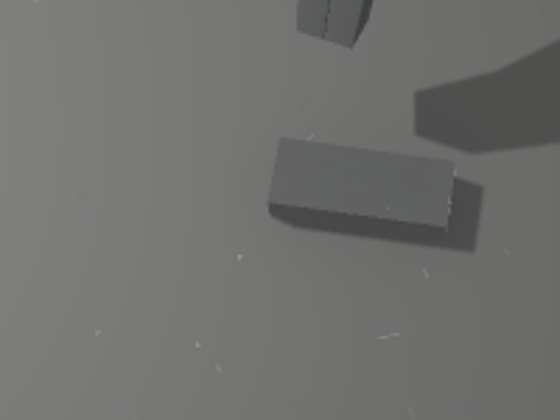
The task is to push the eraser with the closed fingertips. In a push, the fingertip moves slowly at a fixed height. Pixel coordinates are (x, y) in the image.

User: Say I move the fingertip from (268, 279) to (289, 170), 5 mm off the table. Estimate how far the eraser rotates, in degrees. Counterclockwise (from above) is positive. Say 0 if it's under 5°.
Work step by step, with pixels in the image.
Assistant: In the image, it goes mostly up.
The center of mass is at (362, 189).
The push's line passes left of the center of mass.
Pushing up, left of the center of mass, turns it clockwise.
Answer: -41
